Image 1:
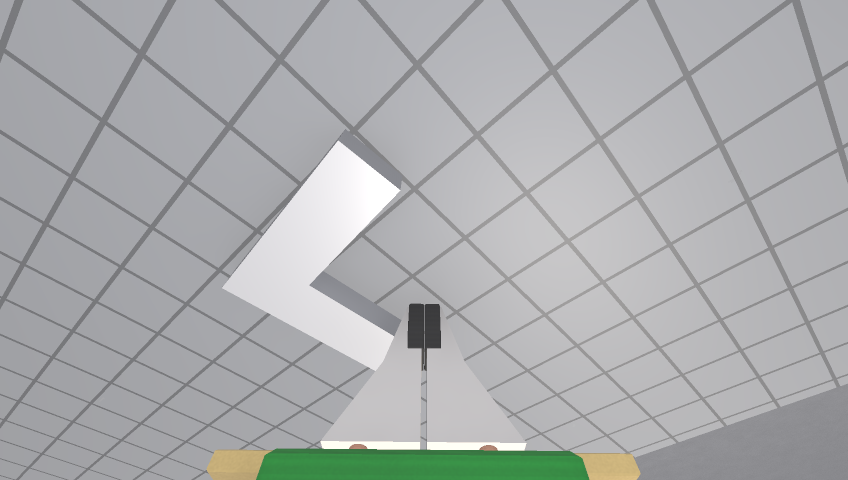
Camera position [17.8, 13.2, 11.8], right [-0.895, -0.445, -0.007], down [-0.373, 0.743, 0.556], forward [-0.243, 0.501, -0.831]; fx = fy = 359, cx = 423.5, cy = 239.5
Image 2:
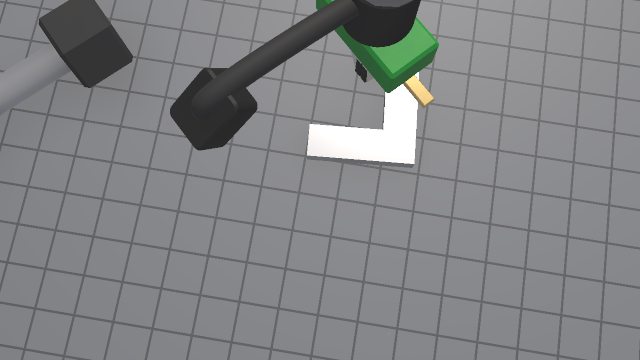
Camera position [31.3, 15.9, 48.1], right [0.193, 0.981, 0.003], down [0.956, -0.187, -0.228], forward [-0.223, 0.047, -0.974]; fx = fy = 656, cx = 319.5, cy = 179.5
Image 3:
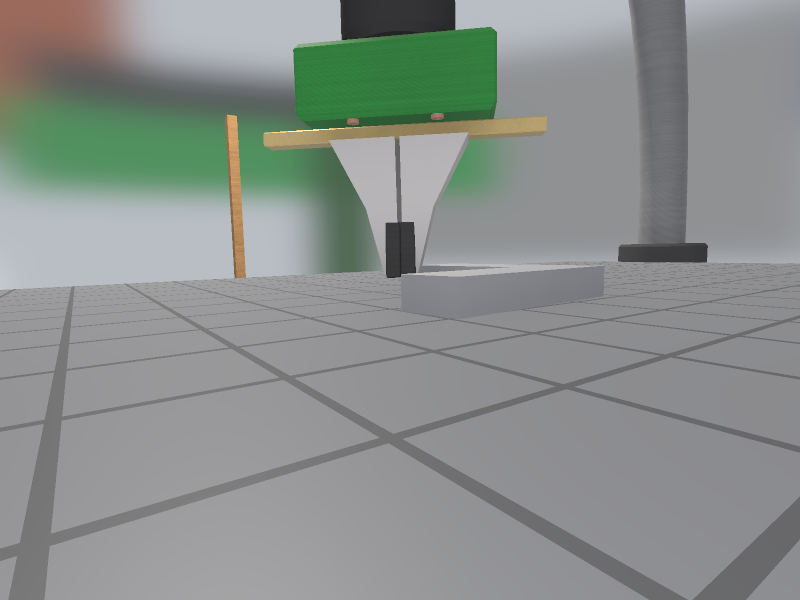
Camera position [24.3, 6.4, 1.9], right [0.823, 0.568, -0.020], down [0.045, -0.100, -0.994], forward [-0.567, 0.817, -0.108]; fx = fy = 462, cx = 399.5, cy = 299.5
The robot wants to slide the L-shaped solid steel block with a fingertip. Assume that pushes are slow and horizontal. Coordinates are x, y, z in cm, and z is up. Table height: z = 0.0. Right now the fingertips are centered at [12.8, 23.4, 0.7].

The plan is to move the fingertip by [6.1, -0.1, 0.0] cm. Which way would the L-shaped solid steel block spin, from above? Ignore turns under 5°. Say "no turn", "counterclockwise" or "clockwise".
no turn
